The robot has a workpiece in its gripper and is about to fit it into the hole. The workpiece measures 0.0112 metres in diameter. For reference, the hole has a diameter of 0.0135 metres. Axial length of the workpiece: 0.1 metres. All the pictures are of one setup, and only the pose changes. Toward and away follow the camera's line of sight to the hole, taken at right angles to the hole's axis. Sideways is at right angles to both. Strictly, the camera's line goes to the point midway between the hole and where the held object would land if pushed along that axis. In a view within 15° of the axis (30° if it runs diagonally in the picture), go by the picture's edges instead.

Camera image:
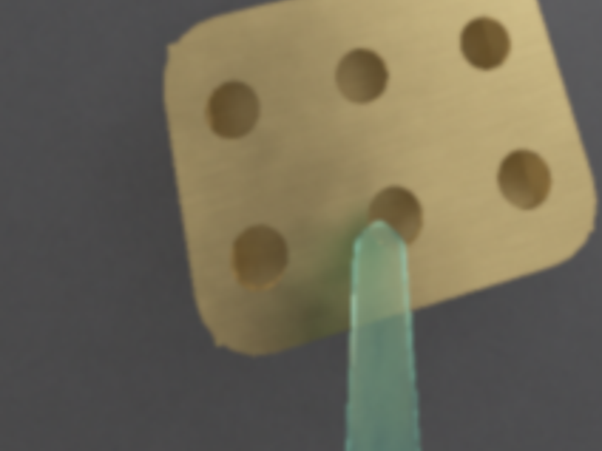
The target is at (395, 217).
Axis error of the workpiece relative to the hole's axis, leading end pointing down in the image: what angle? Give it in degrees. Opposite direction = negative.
-21
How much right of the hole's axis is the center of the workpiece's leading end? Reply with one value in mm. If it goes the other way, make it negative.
-4
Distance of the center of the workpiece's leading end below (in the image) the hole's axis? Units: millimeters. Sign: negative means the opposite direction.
2
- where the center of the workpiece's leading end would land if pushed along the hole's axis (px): (378, 224)

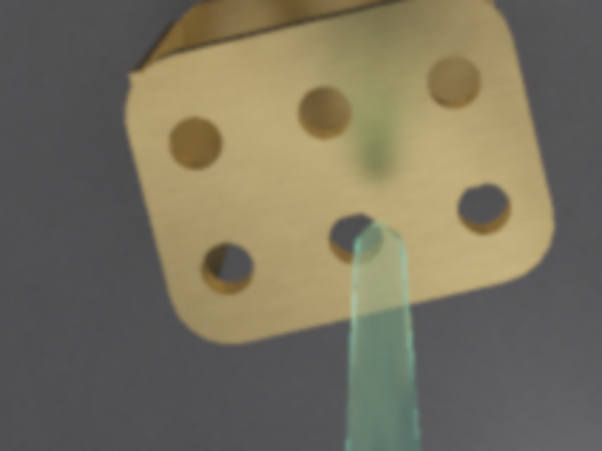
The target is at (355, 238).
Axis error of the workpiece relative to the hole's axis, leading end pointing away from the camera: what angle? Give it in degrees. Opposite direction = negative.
2
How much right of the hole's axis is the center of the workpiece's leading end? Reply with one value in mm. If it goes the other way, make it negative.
6
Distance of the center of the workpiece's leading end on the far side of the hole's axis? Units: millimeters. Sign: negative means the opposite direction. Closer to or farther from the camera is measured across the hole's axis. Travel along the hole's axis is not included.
-10
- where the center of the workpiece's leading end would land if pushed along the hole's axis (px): (378, 200)

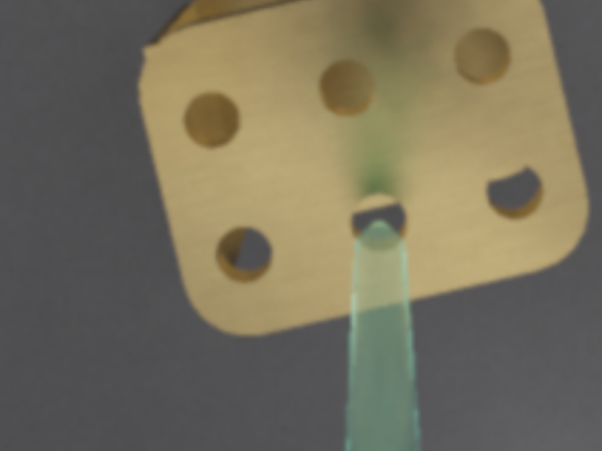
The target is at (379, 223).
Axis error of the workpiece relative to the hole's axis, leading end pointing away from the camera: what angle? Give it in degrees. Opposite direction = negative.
0
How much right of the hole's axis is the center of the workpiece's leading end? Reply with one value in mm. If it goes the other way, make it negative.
0
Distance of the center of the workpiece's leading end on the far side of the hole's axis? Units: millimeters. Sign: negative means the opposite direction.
0
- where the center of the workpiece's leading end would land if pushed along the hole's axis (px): (379, 223)

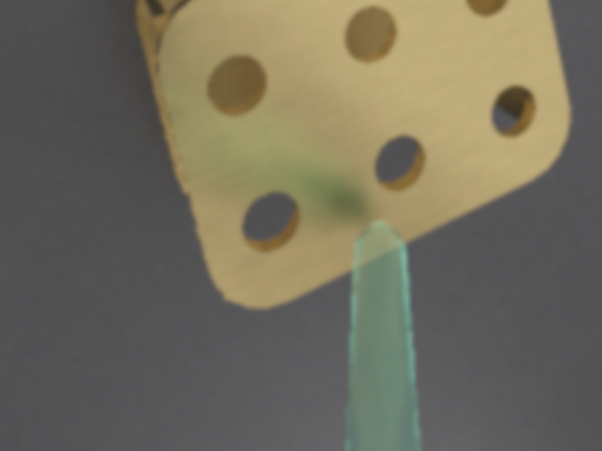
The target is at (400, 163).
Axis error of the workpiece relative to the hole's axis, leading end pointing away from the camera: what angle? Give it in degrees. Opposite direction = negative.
15
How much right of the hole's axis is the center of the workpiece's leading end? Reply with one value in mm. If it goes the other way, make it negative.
-13
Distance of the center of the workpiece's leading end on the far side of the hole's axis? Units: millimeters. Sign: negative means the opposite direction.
6
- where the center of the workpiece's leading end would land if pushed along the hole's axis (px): (374, 220)

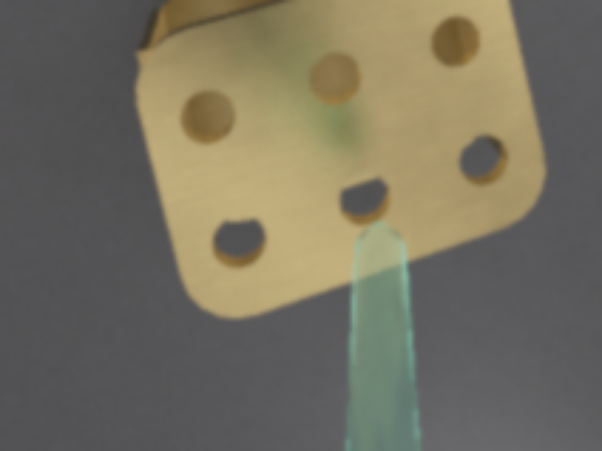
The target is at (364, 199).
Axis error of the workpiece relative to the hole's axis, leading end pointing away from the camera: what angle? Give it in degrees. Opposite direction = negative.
4
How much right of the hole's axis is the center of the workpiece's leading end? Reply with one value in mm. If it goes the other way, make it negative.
1
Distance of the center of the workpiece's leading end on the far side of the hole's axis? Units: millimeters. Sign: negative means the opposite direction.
-3
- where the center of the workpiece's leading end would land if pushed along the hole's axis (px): (365, 187)

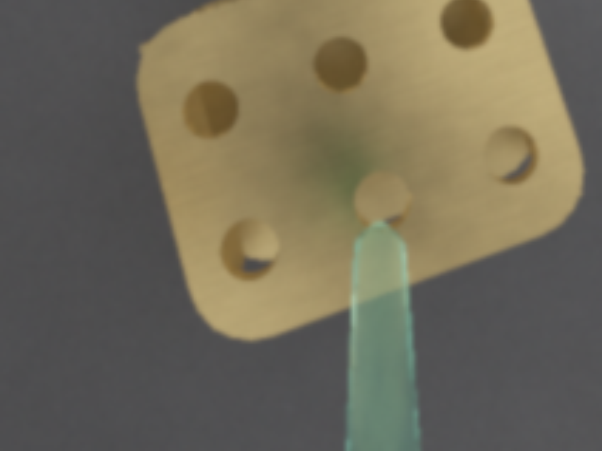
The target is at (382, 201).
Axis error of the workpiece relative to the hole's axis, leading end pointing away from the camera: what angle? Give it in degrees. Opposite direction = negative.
-9
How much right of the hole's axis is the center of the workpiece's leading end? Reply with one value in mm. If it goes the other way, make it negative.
-2
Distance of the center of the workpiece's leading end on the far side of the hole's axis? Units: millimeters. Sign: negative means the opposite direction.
4
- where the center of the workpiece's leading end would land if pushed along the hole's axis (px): (378, 222)

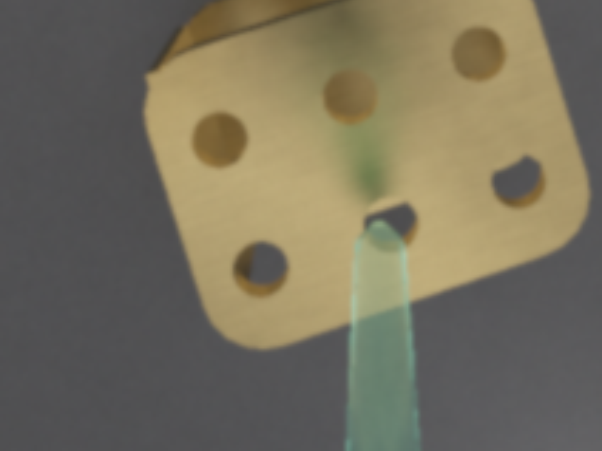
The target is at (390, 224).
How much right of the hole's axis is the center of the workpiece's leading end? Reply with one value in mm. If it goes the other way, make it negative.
-3
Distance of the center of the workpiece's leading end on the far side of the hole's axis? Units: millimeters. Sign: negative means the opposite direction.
-3
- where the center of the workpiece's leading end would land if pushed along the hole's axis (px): (377, 212)
